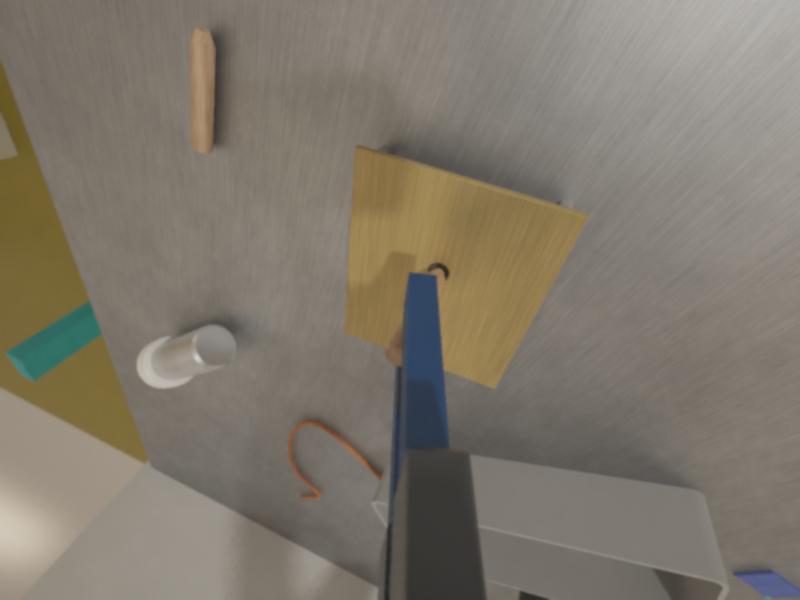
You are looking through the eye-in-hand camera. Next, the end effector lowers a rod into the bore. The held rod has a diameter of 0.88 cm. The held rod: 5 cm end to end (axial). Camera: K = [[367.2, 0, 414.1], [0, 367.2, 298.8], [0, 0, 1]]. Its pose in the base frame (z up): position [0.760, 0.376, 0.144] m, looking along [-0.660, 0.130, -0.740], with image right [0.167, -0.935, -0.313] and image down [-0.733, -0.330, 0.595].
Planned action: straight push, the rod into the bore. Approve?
Yes. It's lined up and straight, so push it straight in.
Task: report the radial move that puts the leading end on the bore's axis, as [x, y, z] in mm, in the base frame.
[0.1, 0.0, 0.0]
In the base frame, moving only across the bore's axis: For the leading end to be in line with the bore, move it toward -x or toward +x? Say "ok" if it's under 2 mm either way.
ok
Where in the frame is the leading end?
[438, 272]
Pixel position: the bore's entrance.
[438, 272]
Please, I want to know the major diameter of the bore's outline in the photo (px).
23 px
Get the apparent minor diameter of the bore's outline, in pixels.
18 px
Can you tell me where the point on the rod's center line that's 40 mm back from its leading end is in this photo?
[407, 336]
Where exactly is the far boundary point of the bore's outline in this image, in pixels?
[434, 280]
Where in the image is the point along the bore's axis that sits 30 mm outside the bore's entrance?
[416, 317]
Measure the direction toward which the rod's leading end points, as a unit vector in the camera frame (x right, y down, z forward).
[0.31, -0.60, 0.73]
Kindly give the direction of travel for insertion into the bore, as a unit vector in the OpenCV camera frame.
[0.31, -0.59, 0.74]
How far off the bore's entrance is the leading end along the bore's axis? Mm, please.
0.2 mm
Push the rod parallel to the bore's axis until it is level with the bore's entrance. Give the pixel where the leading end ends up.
[438, 272]
